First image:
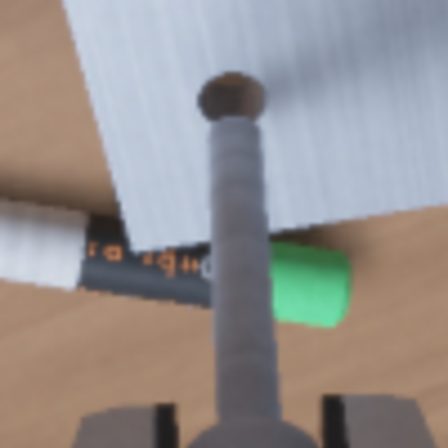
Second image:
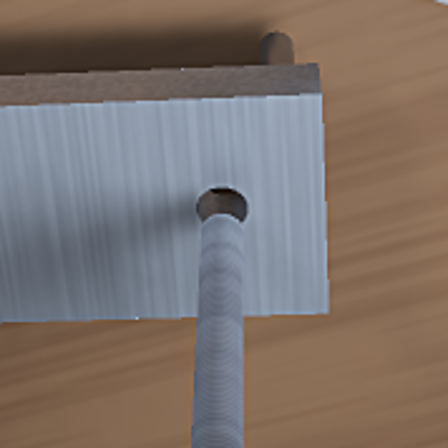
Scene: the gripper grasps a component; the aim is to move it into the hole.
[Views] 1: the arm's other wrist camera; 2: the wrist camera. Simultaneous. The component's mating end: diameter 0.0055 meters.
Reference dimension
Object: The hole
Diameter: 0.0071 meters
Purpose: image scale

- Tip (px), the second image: [221, 230]

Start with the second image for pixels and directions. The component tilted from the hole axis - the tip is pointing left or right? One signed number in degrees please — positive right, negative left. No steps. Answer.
0

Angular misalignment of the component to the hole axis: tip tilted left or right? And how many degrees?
0°
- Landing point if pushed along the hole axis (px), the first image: [232, 106]
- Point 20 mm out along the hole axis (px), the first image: [239, 227]
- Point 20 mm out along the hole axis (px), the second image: [219, 316]
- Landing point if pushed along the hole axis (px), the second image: [222, 204]

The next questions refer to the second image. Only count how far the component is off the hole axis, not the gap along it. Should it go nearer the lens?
No
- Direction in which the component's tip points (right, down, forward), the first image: [-0.03, -0.62, 0.79]
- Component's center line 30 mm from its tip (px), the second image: [217, 414]
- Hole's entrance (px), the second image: [222, 208]
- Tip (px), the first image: [234, 137]
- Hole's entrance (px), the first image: [232, 100]
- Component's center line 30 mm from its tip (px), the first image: [245, 346]
